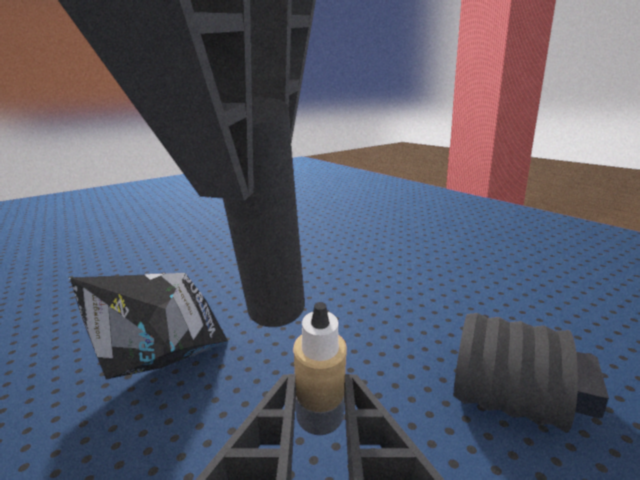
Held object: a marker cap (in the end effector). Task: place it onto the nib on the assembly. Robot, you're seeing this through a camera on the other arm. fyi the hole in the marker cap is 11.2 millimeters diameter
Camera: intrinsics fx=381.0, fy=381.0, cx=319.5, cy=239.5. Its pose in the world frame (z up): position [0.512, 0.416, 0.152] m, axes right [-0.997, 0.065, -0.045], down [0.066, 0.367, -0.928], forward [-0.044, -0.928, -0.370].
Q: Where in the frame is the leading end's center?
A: (276, 305)

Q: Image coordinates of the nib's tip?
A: (320, 305)

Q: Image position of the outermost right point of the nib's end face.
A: (326, 305)

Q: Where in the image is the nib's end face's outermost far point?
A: (319, 301)

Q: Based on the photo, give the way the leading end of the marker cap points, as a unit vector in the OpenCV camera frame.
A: [0.04, 0.79, 0.61]

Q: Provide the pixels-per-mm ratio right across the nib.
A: 3.8

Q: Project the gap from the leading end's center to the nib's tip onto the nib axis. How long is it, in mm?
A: 2.3 mm

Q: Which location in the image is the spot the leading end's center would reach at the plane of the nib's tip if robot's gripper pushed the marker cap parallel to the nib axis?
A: (276, 312)

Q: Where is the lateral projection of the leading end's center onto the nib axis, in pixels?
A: (320, 298)

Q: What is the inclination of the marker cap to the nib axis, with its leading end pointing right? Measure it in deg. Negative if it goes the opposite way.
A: 3

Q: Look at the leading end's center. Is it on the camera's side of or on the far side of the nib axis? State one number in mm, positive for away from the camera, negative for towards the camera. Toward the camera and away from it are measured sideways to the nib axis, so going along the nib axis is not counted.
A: -1.9

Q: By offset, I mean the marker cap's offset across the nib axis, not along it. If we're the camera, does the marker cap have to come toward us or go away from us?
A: away from us

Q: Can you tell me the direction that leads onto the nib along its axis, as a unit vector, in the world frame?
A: [0.04, -0.15, -0.99]

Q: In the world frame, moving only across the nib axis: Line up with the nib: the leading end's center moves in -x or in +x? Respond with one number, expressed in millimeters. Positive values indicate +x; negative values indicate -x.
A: -11.2

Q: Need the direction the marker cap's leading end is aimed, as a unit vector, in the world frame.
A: [-0.01, -0.27, -0.96]

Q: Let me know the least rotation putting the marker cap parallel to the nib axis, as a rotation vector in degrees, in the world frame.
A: [7, -3, 1]

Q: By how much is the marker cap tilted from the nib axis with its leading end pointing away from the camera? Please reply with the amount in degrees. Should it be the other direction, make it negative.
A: 7

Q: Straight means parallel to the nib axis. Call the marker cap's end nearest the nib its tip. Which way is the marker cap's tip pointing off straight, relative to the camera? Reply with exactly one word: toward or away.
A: away
